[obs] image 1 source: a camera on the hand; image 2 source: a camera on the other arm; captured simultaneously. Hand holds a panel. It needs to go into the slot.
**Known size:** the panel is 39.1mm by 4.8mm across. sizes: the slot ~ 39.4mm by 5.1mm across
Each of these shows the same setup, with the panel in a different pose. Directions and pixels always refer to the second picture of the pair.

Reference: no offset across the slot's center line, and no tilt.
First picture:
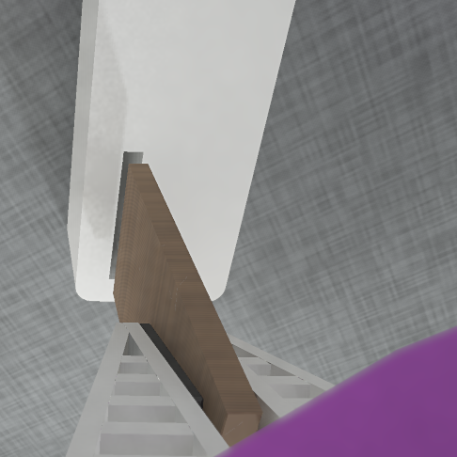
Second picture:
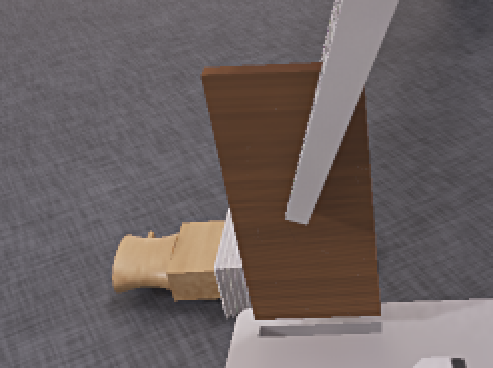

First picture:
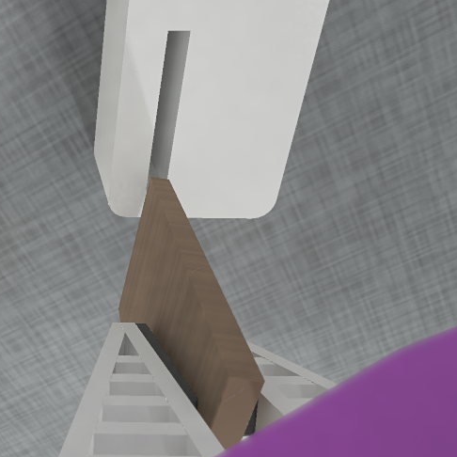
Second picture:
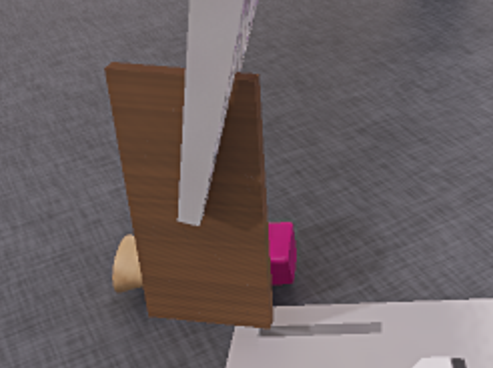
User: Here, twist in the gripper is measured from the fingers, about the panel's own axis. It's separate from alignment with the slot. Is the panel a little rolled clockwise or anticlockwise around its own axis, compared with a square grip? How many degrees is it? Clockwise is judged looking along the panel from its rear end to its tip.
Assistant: 7° clockwise
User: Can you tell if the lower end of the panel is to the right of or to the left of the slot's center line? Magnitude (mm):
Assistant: 32.6 mm left
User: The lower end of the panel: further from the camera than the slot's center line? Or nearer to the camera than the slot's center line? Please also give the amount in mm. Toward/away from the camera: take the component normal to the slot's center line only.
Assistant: 11.2 mm further
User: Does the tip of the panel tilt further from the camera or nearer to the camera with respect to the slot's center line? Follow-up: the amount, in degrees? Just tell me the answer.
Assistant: 3° nearer
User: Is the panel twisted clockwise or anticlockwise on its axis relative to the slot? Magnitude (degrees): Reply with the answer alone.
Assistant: 6° clockwise
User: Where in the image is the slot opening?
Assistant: (320, 329)
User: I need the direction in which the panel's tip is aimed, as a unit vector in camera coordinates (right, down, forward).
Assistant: [-0.04, 0.82, 0.57]
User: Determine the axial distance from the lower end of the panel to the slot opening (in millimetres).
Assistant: 4.2
